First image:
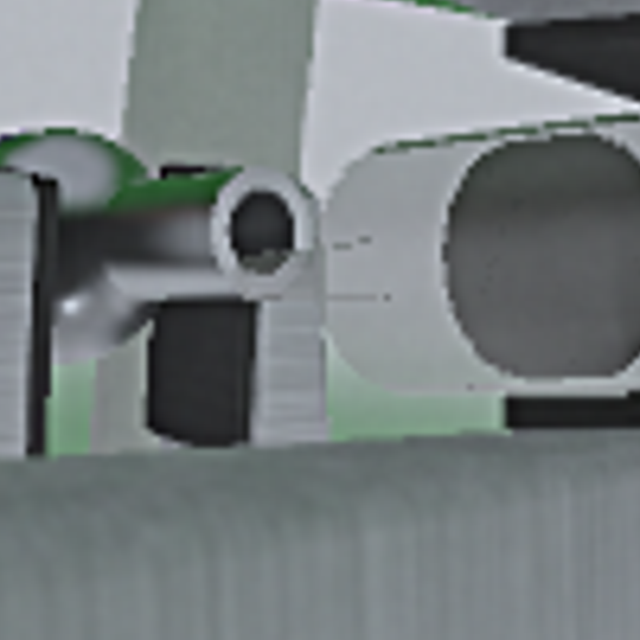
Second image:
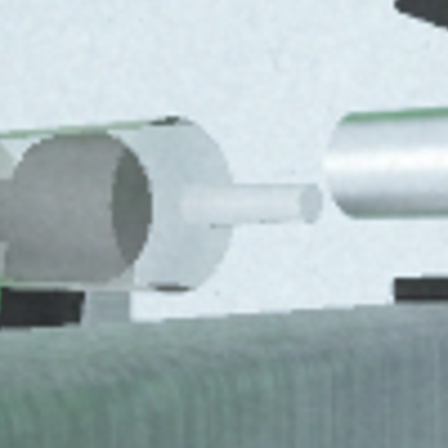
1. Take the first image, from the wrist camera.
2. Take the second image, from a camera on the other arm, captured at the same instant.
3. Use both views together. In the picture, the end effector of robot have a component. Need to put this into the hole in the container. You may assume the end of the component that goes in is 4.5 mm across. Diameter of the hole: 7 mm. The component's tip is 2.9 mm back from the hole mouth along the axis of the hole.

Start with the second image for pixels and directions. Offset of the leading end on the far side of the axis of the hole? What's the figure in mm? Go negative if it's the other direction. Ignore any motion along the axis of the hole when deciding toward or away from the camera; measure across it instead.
-4.0
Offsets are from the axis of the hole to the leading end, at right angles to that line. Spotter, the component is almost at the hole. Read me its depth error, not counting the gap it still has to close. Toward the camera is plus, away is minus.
+4.0 mm
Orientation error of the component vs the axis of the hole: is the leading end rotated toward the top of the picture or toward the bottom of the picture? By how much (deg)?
0°
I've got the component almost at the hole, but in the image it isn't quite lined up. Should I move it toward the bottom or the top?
top
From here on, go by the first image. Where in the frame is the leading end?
[251, 278]
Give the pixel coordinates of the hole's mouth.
[262, 231]
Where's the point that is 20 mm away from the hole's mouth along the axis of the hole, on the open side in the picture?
[428, 220]
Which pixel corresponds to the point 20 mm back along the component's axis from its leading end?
[422, 266]
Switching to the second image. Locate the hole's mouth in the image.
[359, 166]
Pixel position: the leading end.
[311, 202]
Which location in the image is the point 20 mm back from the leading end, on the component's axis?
[165, 205]
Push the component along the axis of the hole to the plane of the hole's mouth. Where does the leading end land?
[334, 201]
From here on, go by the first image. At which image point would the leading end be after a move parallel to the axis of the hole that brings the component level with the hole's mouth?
[229, 279]
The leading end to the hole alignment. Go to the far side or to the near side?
Far side
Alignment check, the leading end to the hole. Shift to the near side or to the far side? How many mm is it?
Far side, 3.6 mm
